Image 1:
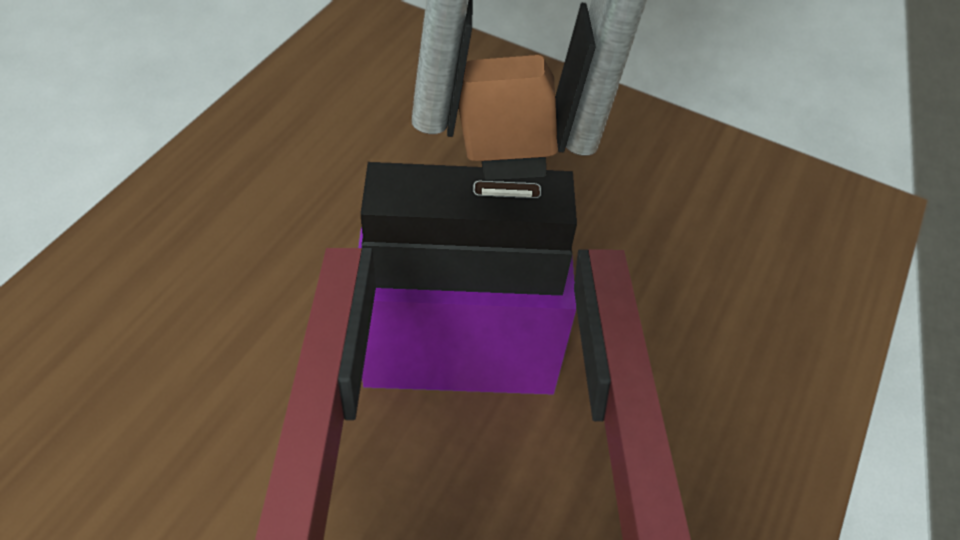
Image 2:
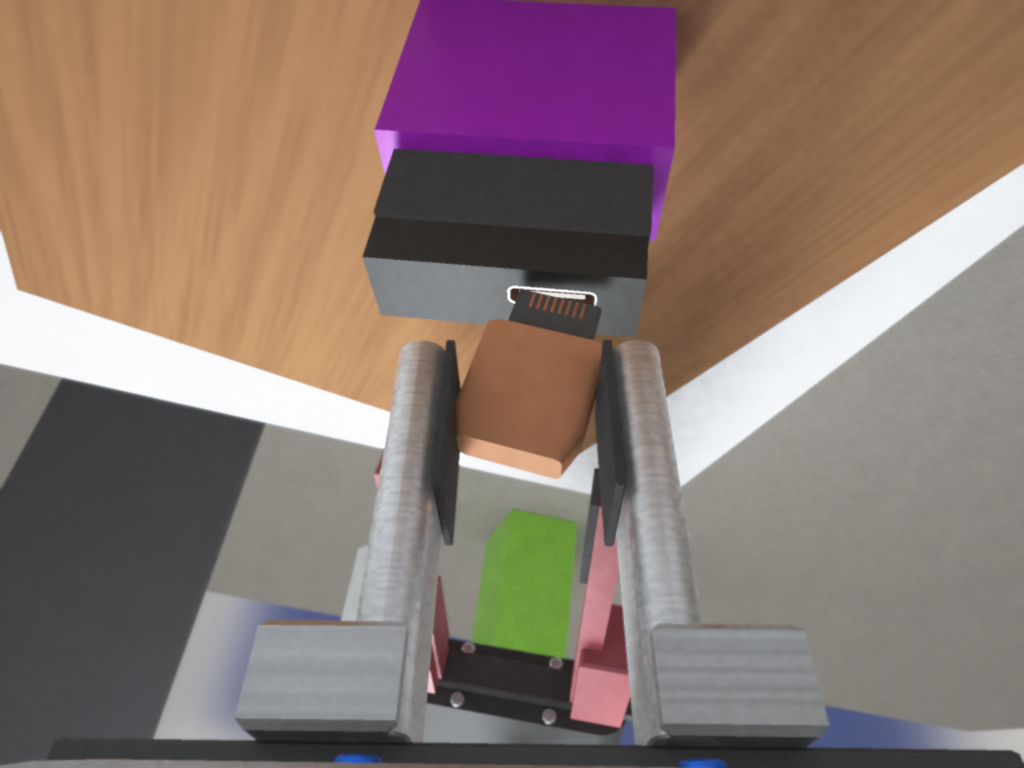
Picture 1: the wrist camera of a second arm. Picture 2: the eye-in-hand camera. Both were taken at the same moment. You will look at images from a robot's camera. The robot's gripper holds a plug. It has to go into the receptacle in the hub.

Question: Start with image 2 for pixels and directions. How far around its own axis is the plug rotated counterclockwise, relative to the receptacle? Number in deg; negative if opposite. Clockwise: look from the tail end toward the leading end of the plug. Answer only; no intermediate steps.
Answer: -1
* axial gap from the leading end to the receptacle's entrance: 3.3 mm
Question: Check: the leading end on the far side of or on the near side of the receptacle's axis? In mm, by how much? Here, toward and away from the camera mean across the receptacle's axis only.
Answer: near side, 2.8 mm
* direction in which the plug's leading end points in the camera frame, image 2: [0.29, -0.82, 0.49]
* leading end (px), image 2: (559, 303)
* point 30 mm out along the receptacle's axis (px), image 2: (535, 428)
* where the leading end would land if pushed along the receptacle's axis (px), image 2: (561, 290)
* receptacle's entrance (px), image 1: (507, 189)
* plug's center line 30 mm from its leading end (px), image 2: (516, 434)
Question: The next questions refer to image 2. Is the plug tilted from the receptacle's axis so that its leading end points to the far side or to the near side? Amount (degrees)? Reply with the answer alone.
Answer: 0°
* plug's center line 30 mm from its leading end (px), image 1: (505, 84)
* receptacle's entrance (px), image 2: (551, 297)
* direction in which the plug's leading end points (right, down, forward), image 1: [0.11, 0.60, 0.79]
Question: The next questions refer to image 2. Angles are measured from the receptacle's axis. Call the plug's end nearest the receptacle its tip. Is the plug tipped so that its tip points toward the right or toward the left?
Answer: Its tip points toward the right.
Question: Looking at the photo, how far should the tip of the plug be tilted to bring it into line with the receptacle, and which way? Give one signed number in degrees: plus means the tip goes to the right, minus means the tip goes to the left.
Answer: -9°
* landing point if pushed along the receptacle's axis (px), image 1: (514, 182)
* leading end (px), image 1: (515, 173)
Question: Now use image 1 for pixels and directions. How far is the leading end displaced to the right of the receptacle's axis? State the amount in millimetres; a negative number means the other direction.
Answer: 1.6
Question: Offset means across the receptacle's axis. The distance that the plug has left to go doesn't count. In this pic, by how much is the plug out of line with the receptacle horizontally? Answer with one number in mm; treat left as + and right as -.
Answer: -1.6 mm
